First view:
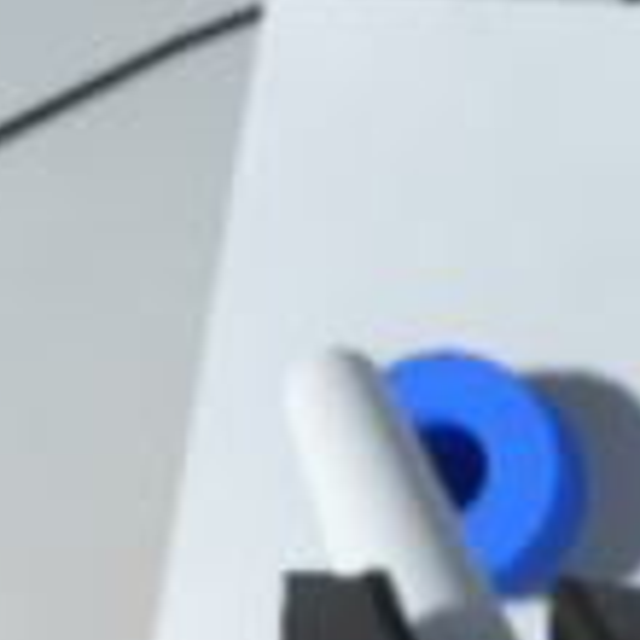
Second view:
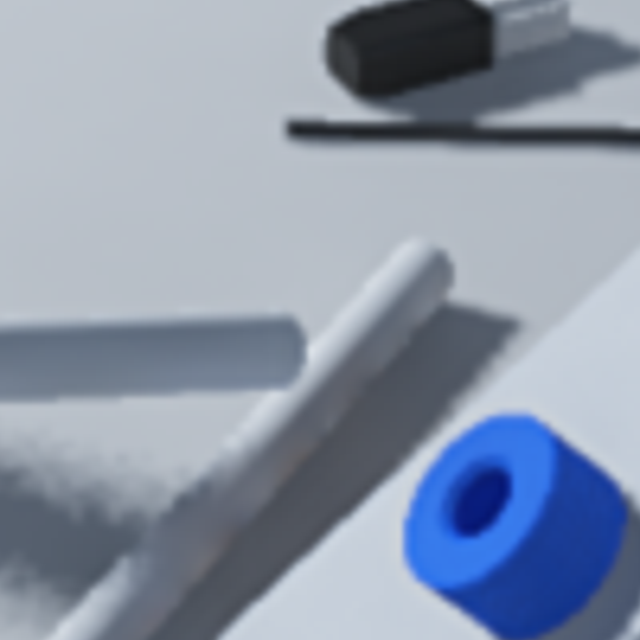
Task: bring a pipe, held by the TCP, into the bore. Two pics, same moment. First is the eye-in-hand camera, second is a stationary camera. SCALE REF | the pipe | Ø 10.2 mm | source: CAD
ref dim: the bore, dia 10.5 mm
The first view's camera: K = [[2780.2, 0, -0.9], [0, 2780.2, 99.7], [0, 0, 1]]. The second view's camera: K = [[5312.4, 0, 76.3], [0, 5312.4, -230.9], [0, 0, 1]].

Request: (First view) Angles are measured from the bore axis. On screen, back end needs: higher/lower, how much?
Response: Higher, 24°
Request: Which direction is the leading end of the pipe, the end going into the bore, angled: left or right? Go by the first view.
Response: left
